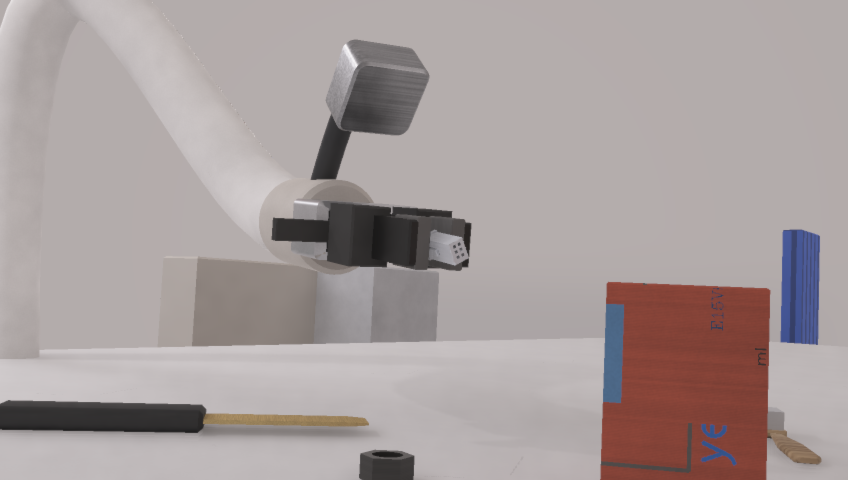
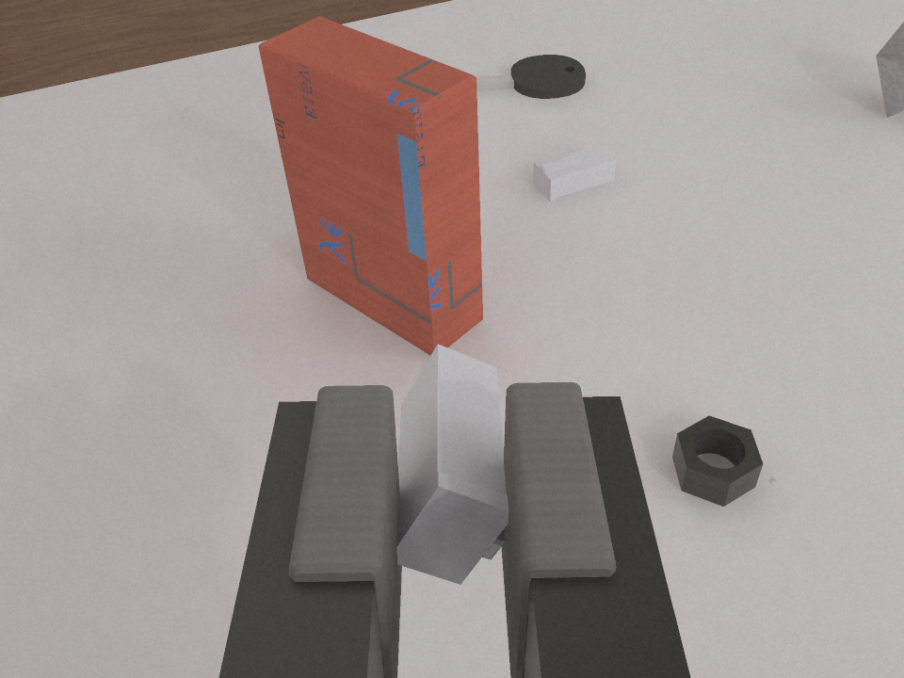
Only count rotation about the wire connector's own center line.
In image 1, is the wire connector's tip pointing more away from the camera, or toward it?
Toward

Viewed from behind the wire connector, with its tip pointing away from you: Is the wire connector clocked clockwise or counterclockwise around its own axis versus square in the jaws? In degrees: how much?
Clockwise, 27°

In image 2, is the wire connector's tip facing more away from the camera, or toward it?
Away
